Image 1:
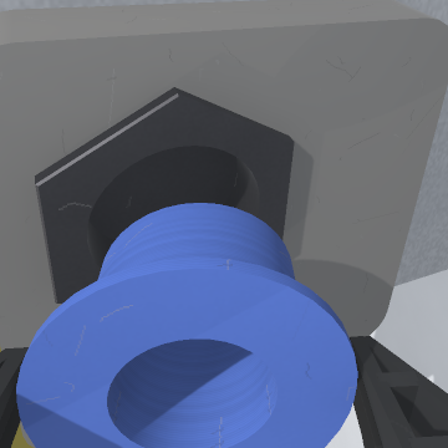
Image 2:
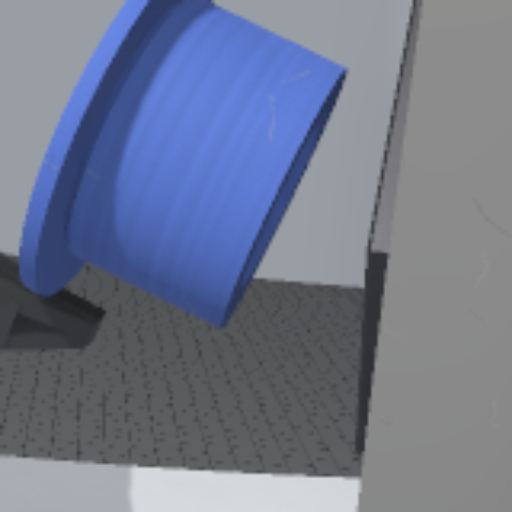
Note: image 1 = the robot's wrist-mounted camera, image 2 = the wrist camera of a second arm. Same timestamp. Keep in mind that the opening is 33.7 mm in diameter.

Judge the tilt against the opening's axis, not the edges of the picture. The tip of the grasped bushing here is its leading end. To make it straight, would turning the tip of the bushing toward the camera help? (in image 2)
Yes

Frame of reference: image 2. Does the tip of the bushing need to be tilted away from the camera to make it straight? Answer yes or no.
no

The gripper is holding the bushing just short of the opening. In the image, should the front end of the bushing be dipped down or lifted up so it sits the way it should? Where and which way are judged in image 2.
up

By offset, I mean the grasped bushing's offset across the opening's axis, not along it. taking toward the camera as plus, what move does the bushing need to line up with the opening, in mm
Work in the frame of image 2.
+3 mm

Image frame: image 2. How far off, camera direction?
3 mm too far from the camera.
